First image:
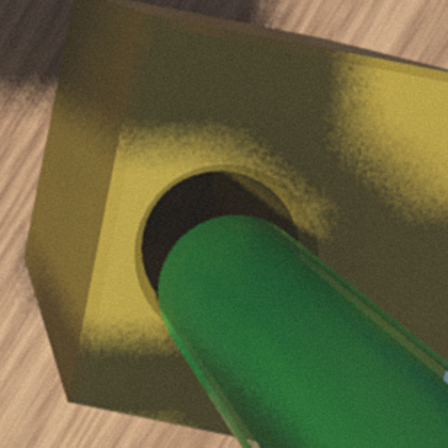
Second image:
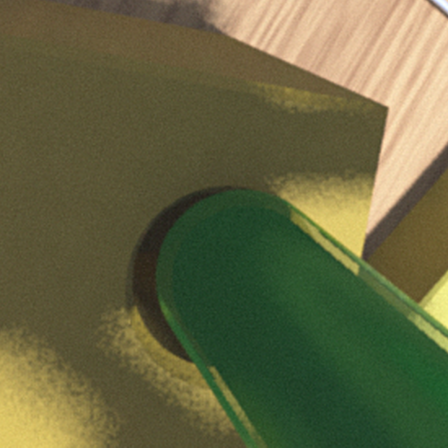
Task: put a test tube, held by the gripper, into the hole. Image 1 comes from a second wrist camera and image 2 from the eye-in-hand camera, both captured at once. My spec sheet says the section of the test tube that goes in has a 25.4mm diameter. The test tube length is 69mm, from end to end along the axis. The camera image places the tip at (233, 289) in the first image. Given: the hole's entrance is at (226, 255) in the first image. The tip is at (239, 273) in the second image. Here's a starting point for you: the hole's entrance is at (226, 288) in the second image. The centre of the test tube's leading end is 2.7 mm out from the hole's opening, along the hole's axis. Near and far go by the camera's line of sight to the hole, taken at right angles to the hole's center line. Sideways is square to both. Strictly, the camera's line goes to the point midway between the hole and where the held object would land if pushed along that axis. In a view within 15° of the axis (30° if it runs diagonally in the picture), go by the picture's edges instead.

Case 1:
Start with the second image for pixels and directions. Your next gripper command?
Shift the test tube 2.9 mm left and 2.8 mm away from the camera. Then push it straight in.
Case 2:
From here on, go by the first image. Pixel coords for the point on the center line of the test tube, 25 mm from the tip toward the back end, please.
(357, 427)
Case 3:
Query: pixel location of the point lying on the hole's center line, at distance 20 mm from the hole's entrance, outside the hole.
(310, 344)
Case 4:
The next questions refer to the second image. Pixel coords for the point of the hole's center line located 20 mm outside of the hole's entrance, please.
(325, 403)
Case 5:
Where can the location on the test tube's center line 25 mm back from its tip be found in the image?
(379, 428)
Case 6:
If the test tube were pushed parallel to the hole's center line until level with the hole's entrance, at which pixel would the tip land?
(229, 261)
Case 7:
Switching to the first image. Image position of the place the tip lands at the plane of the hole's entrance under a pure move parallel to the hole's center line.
(224, 279)
